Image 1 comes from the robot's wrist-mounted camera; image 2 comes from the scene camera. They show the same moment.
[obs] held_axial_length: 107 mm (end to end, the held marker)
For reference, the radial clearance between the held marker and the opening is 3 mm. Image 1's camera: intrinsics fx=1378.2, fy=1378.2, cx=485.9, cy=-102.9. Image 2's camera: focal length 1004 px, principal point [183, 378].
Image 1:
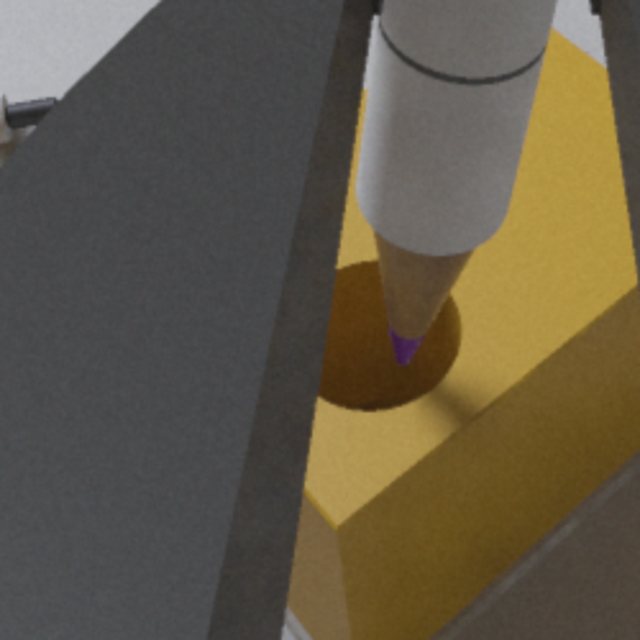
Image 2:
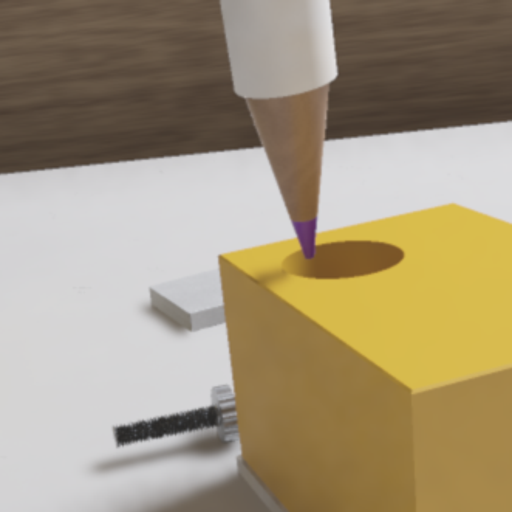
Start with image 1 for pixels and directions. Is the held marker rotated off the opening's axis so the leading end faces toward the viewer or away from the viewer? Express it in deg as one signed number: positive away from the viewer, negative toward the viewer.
1
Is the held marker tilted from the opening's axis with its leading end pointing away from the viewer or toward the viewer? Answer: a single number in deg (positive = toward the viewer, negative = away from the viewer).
-1
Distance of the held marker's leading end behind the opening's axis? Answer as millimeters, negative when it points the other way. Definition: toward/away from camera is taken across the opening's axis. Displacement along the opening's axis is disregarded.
-6
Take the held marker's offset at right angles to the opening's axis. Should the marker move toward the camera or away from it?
away
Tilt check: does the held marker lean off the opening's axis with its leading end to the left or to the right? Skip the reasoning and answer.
left
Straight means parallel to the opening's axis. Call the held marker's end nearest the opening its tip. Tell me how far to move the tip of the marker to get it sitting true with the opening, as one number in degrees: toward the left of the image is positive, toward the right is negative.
-8°
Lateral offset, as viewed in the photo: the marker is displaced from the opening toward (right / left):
Right
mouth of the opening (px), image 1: [374, 332]
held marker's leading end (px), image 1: [402, 358]
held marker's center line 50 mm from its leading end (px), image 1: [447, 110]
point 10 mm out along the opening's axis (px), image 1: [370, 288]
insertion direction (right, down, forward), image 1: [0.00, 0.79, 0.62]
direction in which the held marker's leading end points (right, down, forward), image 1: [-0.14, 0.78, 0.61]
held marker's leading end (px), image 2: [309, 256]
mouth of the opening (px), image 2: [342, 258]
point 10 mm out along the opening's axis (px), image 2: [339, 210]
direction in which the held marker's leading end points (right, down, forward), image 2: [0.19, 0.84, 0.51]
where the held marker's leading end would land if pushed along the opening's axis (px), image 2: [310, 265]
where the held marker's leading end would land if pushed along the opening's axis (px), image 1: [403, 366]
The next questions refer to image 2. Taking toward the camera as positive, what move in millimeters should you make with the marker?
-2 mm
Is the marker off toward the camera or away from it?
toward
